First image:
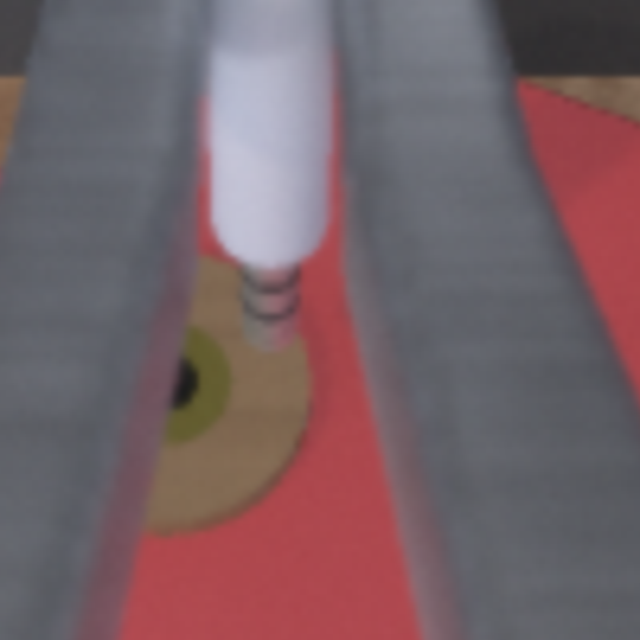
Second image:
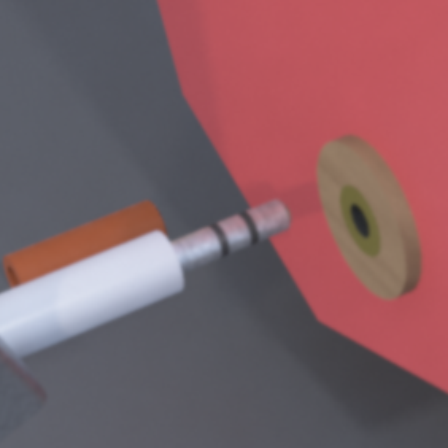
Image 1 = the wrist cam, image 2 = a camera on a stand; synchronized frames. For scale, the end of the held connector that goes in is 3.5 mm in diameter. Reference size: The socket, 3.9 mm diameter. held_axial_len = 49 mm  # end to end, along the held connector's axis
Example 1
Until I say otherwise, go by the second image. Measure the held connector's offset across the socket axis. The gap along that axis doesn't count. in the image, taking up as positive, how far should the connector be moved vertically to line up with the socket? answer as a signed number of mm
-4 mm
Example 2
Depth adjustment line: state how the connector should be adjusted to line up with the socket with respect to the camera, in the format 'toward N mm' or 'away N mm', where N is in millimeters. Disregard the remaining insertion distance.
toward 5 mm
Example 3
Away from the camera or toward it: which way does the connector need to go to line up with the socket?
toward
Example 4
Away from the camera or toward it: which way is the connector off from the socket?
away
